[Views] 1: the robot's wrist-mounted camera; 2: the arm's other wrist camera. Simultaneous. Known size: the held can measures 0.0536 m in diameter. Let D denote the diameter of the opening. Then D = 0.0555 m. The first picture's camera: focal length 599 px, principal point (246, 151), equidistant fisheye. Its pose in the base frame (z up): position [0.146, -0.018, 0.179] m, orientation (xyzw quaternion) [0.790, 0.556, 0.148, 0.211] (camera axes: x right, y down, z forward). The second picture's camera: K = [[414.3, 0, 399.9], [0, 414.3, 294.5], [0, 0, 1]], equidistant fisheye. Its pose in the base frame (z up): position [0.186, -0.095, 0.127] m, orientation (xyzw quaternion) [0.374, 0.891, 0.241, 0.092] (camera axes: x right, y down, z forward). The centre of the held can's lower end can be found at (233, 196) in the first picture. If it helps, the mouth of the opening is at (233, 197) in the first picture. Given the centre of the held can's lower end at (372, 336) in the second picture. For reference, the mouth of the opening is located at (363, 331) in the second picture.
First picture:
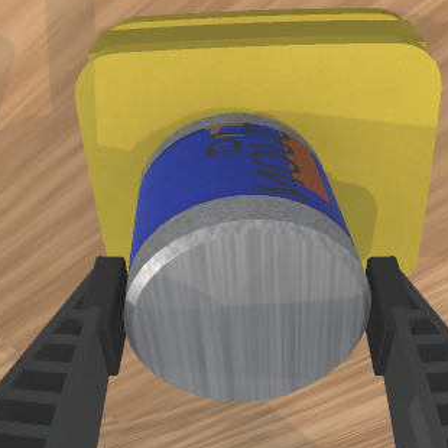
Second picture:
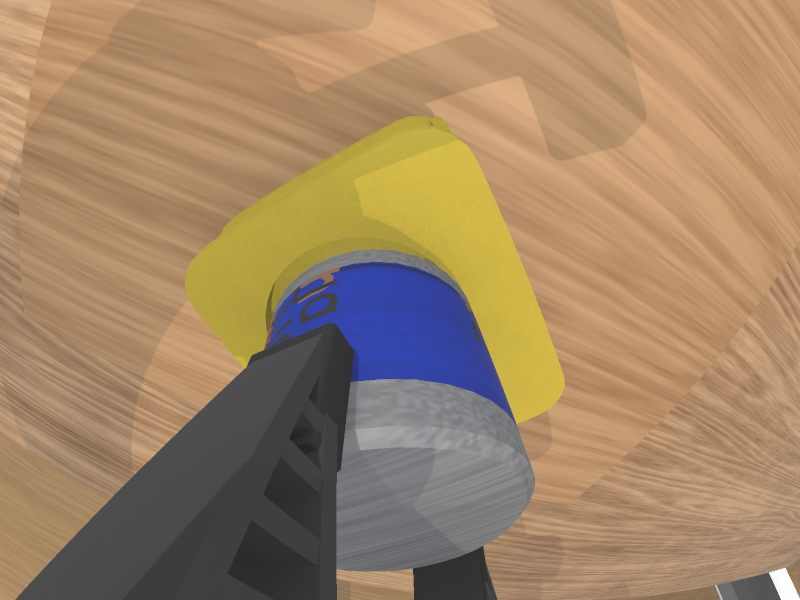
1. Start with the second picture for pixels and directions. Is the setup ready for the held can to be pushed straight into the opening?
Not yet. Tilt the held can's rear end 5° left and 3° towards the camera, pivoting on its leading end. Shift the held can 2.6 mm left and 1.6 mm away from the camera. Then slide it straight in.
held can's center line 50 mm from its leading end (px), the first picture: (248, 316)
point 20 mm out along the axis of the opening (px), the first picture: (232, 239)
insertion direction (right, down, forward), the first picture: [0.00, -0.50, 0.87]
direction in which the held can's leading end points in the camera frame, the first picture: [-0.08, -0.46, 0.89]
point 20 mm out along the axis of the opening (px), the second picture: (359, 379)
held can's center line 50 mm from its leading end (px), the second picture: (385, 508)
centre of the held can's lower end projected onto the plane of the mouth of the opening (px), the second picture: (373, 327)
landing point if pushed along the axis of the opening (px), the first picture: (233, 188)
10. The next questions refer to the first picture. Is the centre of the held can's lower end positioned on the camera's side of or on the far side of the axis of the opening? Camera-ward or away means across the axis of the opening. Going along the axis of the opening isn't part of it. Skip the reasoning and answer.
camera's side
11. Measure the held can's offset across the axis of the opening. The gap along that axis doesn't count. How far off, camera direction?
3.0 mm too close to the camera.
